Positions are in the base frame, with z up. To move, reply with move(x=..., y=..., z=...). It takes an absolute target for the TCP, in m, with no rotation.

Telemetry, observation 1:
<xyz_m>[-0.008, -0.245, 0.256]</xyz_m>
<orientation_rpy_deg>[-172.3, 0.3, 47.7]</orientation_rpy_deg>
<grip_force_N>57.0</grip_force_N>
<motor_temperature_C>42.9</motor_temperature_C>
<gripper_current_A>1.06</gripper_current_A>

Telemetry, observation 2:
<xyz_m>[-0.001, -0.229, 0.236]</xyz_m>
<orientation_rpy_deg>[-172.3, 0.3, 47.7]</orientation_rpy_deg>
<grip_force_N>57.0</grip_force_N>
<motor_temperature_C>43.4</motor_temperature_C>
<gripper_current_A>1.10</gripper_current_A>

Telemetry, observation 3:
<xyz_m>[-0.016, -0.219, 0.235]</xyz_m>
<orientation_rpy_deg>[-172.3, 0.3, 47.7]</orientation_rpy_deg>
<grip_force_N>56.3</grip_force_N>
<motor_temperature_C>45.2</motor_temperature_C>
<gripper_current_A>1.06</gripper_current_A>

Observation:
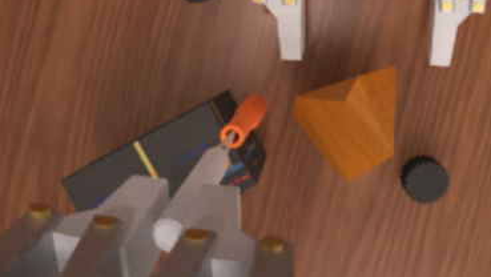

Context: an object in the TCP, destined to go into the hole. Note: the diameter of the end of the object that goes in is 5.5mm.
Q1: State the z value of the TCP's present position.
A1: 0.235
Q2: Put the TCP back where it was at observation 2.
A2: move(x=-0.001, y=-0.229, z=0.236)
